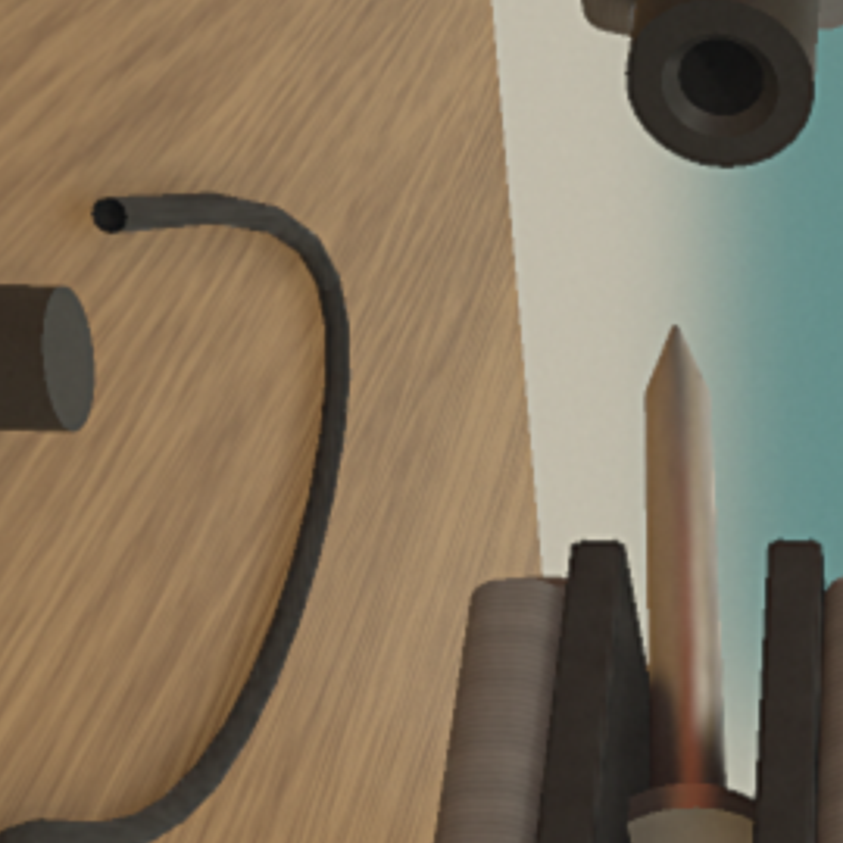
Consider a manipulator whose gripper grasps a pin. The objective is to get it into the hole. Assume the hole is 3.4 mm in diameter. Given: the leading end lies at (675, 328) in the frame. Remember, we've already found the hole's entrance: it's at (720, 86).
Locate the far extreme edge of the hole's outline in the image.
(716, 124)
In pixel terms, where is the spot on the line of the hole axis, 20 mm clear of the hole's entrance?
(686, 430)
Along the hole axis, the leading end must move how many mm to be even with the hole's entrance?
3.6 mm
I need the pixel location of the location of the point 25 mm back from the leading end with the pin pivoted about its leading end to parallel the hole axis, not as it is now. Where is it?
(624, 799)
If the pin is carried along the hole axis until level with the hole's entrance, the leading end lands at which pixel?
(681, 273)
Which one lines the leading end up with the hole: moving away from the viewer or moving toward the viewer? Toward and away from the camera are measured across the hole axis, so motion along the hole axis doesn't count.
toward
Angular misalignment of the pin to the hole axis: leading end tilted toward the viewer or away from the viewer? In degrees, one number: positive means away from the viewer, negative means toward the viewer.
-2.7
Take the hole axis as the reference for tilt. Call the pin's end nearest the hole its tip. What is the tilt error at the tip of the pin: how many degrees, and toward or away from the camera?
2.7° toward the camera
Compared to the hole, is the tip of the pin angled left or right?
Left.
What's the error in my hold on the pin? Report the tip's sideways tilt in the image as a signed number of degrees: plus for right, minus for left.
-5.3°
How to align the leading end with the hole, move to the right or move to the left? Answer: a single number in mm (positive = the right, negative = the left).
+0.8
